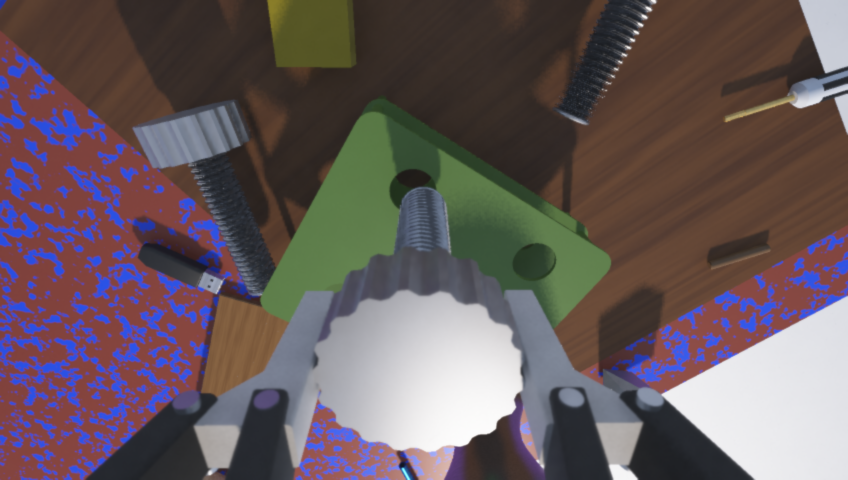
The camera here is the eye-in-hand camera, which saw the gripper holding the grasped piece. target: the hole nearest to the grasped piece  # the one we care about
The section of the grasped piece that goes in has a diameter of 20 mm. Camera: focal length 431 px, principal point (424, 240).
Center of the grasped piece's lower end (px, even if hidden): (423, 207)
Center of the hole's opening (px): (412, 191)
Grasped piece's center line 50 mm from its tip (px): (421, 265)
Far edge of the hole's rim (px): (412, 213)
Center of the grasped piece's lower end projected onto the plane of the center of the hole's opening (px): (423, 201)
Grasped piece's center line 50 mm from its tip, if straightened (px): (425, 265)
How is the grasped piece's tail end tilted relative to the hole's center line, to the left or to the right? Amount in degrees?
Left, 1 degree
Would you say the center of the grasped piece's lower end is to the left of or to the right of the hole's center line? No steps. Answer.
Right
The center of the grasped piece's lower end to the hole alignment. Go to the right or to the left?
Left
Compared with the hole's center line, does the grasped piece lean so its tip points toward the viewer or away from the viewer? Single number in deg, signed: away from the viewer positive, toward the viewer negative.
0
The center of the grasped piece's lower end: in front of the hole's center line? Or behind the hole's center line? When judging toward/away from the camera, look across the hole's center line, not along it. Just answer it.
Behind
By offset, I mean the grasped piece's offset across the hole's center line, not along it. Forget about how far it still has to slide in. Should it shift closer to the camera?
Yes
